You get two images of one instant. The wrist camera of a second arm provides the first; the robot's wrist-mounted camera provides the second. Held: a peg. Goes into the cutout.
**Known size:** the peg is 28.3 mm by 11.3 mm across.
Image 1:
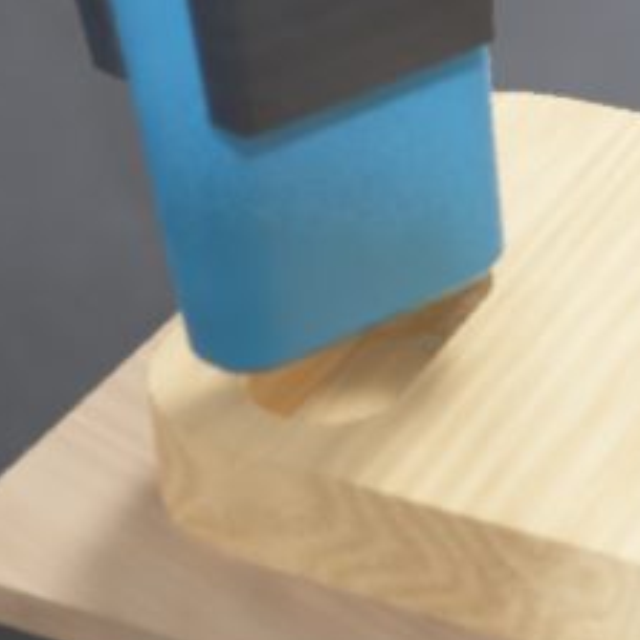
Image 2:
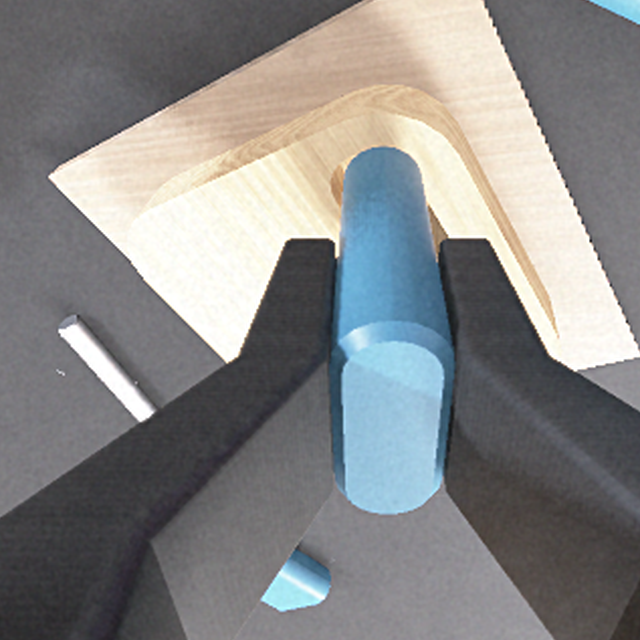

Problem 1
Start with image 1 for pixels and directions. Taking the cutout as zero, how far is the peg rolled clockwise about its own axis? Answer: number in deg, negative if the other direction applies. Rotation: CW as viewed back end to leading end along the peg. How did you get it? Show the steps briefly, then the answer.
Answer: Across its leading end, its midline runs from (215,367) to (480,250)
Matched to the cutout, that would run from (275,385) to (419,235)
So it's rolled about 29° clockwise
=> +29
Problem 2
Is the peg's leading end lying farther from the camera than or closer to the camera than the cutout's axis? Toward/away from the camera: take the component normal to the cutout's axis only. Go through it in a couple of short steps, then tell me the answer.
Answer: Image 1: leading end at (351,307), cutout at (372,327)
Image 2: leading end at (381,225), cutout at (398,227)
Let g be the gap along the axis, d the offset away from image 1's camera, and s the offset to the right in image 1
s ≈ -1.7 mm
In image 1 it looks 1.5 mm out along the axis: 0.87 g + 0.49 d = 1.5
In image 2 it looks -2.5 mm across the axis (right is positive): 0.87 d - 0.5 s = -2.5
Solving: g = 3.9 mm, d = -3.9 mm
=> closer
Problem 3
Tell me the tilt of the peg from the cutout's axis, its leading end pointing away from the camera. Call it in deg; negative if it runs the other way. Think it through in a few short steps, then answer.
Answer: Leading end at (351,307)
10 mm back along its center line: (331,181)
If it were straight, that would be at (348,183)
The difference has a component of 3.8 px farther from the camera
At about 6.19 px/mm, that's 3.8 / 6.19 = 0.6 mm
Its back end leans asin(0.6 / 10) = 3° that way, so its leading end points closer to the camera
=> -3
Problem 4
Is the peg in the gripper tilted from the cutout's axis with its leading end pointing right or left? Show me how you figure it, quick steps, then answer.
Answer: Leading end at (351,307)
10 mm back along its center line: (331,181)
If it were straight, that would be at (348,183)
The difference has a component of 16.8 px left
At about 13.19 px/mm, that's 16.8 / 13.19 = 1.3 mm
Its back end leans asin(1.3 / 10) = 7° that way, so its leading end points right
=> right
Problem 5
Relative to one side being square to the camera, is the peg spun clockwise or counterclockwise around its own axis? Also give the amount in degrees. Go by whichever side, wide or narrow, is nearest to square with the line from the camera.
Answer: 30 degrees counterclockwise
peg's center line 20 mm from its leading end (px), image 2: (385,322)
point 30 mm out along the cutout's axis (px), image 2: (379,394)
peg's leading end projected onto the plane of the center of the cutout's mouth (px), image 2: (384,209)
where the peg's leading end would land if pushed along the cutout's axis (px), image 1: (352,352)
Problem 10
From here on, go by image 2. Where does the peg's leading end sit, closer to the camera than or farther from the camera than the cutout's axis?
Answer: closer
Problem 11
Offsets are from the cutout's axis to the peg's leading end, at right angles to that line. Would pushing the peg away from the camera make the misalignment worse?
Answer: No
